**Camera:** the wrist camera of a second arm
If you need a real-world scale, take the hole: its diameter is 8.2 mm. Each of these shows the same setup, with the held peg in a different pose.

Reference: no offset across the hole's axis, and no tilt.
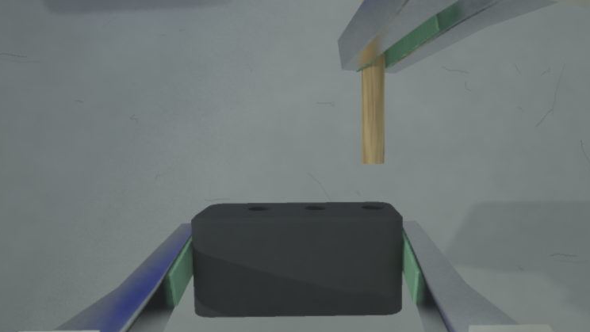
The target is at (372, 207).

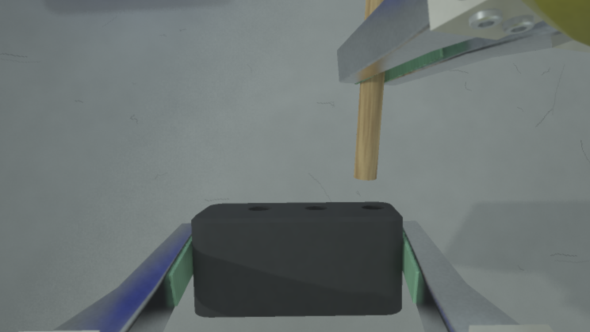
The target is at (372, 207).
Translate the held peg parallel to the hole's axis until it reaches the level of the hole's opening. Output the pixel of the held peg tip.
(365, 208)

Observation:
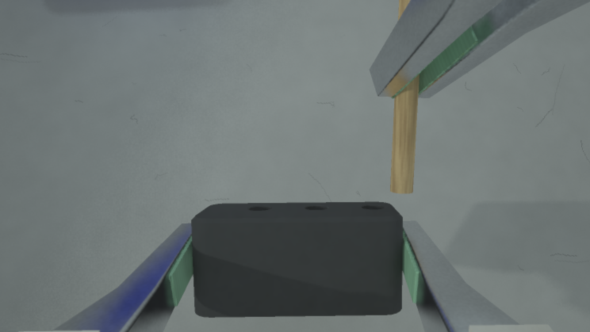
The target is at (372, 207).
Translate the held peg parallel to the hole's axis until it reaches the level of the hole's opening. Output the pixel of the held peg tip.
(401, 207)

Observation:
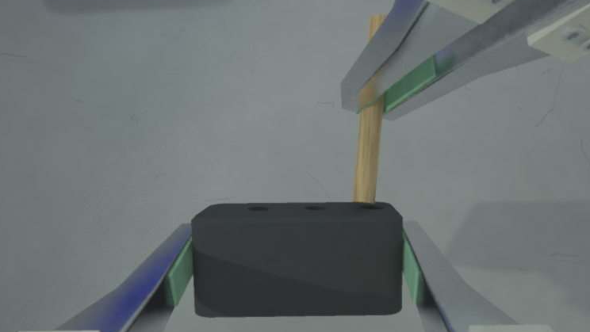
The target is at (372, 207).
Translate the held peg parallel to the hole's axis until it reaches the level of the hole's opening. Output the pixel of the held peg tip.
(363, 208)

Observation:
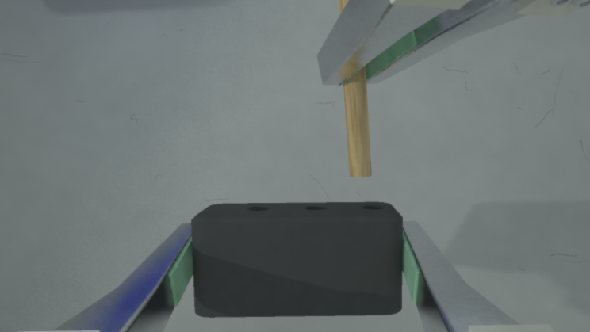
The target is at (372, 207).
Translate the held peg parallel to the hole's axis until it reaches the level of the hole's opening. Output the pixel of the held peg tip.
(360, 207)

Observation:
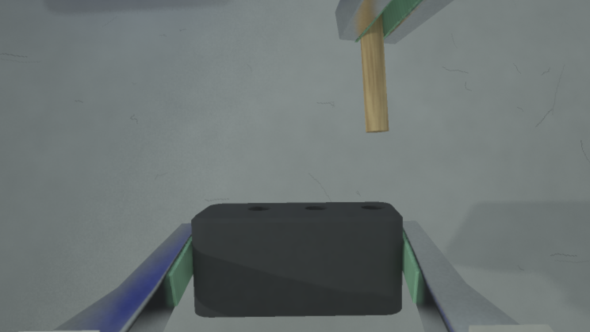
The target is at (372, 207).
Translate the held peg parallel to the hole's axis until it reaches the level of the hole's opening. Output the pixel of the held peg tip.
(377, 208)

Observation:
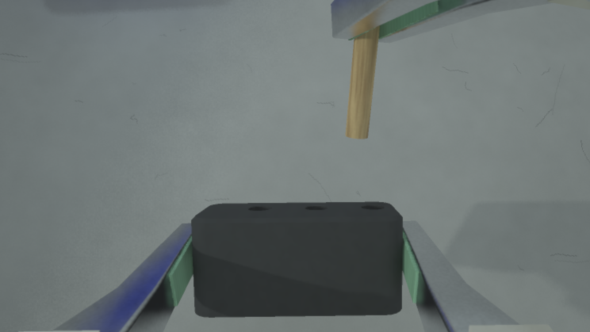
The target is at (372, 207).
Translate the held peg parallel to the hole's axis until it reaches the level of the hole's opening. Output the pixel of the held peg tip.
(356, 207)

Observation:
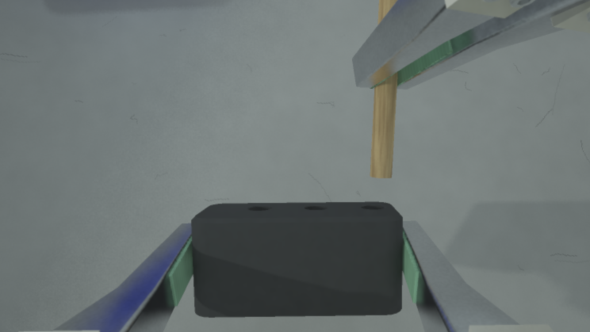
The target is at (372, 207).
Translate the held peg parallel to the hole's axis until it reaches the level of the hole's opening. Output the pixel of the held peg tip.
(380, 204)
